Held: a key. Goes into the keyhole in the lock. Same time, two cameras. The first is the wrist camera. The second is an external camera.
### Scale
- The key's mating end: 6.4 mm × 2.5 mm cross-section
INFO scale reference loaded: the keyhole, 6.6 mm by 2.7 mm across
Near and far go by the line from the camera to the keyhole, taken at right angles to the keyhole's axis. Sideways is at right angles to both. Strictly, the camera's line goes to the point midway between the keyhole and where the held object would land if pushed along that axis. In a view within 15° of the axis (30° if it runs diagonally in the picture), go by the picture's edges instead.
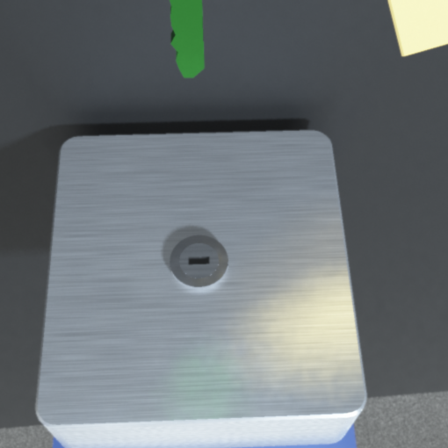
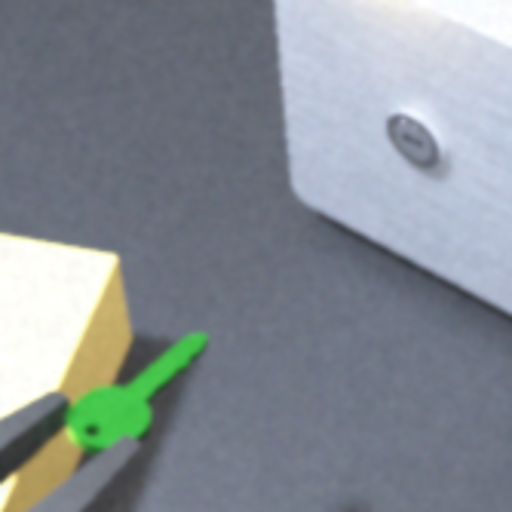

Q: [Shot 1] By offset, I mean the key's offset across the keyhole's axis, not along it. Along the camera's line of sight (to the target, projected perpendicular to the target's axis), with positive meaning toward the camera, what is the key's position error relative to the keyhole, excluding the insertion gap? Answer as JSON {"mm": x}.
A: {"mm": 0.7}

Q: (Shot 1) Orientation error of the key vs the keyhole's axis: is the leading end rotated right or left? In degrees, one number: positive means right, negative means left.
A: 0

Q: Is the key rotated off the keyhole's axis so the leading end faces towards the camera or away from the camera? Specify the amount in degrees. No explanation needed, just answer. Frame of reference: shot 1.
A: away, 5°

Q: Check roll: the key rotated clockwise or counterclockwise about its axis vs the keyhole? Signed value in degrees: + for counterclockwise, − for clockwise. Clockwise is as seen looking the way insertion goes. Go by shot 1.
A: -2
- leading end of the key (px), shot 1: [188, 72]
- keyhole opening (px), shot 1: [199, 260]
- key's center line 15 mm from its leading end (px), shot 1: [185, 22]
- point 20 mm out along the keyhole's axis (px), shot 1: [197, 229]
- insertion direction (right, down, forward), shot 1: [-0.01, 0.48, 0.88]
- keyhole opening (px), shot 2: [413, 140]
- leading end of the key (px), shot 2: [205, 338]
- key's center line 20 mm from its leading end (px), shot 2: [151, 384]
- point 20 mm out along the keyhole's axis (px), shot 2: [367, 184]
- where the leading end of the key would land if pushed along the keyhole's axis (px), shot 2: [412, 138]
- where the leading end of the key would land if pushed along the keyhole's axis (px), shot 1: [199, 262]
